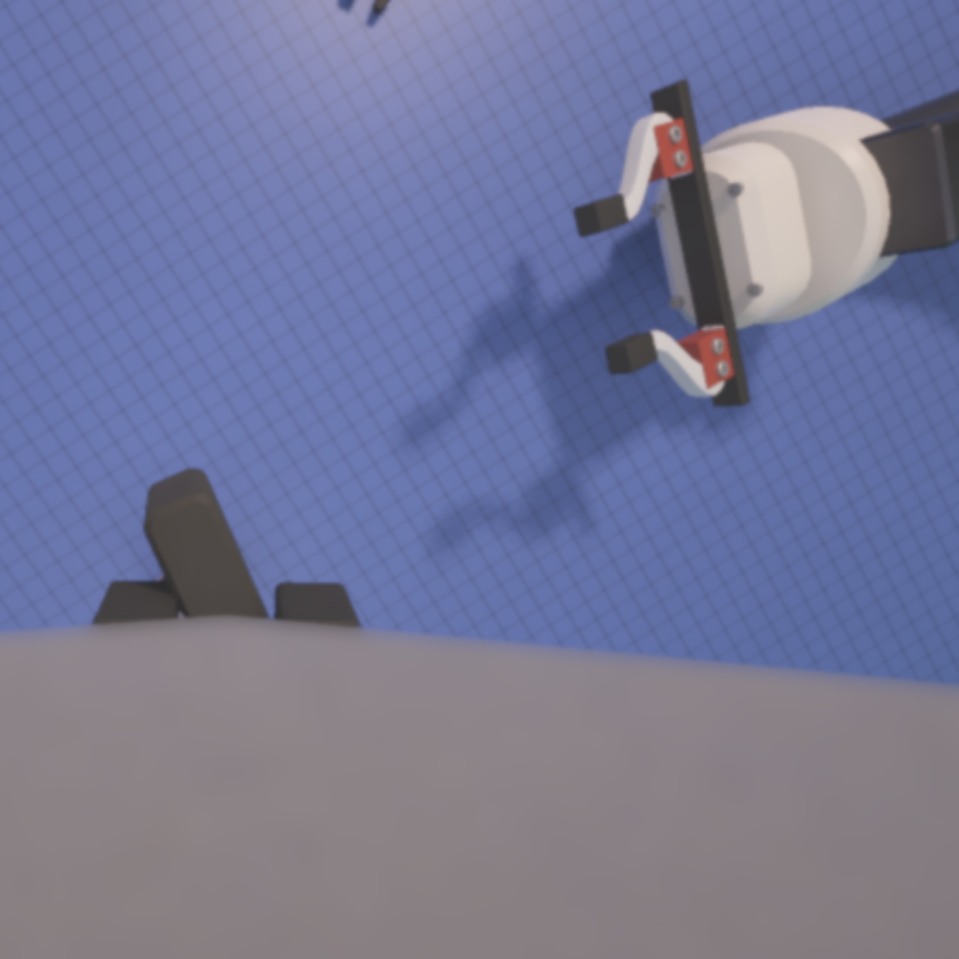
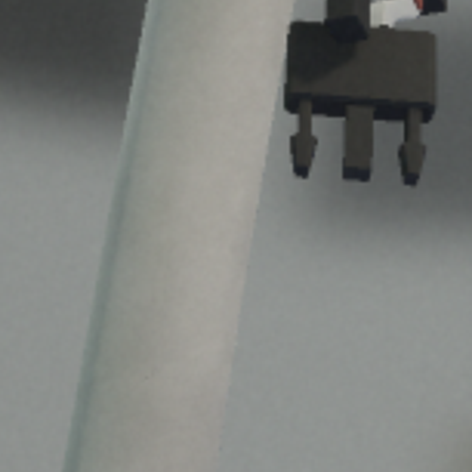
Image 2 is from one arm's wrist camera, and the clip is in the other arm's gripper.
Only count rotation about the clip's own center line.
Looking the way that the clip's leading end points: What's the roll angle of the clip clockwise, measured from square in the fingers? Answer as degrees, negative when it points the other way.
-24

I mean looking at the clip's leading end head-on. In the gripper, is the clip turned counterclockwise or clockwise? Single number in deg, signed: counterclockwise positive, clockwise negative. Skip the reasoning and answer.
-24

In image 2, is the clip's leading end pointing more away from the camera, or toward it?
Toward

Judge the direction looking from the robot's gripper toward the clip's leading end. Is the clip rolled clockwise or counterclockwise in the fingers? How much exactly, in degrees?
Counterclockwise, 24°
